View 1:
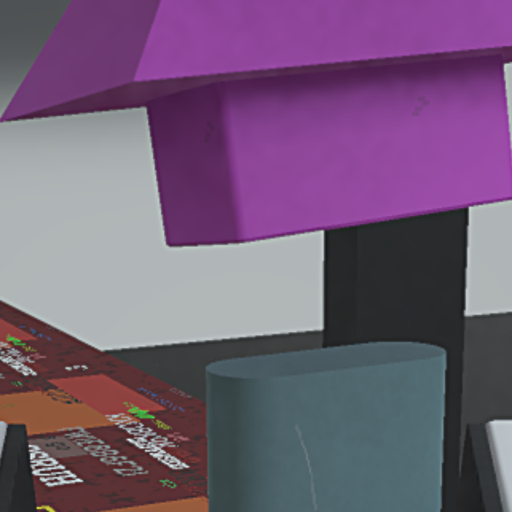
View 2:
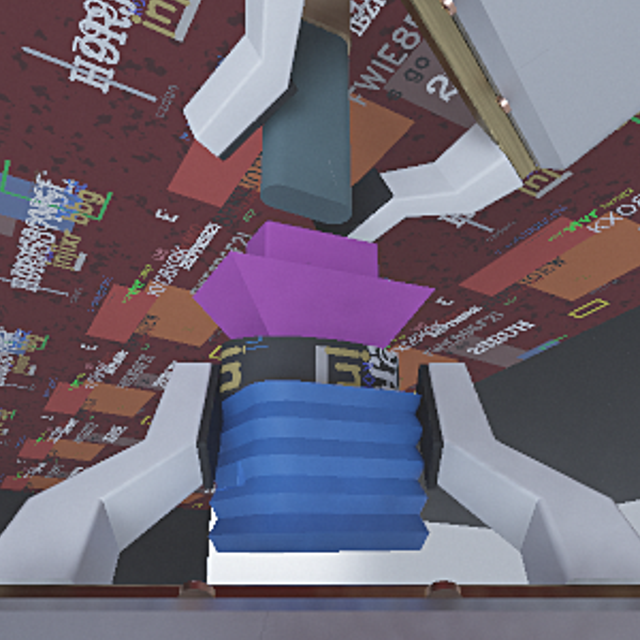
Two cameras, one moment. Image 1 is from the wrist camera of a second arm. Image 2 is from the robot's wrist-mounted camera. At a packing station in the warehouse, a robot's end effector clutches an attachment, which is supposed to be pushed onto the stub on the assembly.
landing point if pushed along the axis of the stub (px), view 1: x=340, y=363
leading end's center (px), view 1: x=342, y=223
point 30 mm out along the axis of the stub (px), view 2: x=306, y=314
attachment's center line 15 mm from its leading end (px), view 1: x=321, y=44
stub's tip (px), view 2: x=307, y=205
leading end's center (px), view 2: x=312, y=243

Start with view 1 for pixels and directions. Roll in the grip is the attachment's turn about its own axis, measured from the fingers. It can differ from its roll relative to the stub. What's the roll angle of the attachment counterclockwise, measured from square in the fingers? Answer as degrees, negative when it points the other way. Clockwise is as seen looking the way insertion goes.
-26
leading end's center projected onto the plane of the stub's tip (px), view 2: x=312, y=200

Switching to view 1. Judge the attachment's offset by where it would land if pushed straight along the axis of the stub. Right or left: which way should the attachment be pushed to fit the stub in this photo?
It should be pushed to the left.

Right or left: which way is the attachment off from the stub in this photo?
It's off to the right.

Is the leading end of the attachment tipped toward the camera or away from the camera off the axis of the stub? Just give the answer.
toward

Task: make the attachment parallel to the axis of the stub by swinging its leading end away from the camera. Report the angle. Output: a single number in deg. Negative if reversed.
4
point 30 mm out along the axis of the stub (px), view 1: x=332, y=10
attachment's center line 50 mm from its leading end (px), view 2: x=314, y=455

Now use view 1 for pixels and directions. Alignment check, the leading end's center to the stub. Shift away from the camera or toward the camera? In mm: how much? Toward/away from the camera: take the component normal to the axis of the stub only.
away, 2.2 mm

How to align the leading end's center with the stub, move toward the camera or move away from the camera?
away

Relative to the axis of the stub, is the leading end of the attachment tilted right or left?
right

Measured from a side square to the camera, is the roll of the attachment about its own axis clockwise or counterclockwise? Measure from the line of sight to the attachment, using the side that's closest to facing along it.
counterclockwise
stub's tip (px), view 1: x=328, y=358
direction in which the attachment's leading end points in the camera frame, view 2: [-0.01, -0.97, 0.23]

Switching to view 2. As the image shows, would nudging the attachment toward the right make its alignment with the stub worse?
Yes

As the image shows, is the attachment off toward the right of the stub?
Yes

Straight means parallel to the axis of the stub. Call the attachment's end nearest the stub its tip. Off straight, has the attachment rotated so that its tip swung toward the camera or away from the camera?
Toward the camera

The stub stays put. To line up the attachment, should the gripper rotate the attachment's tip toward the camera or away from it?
Rotate the tip 8° away from the camera.
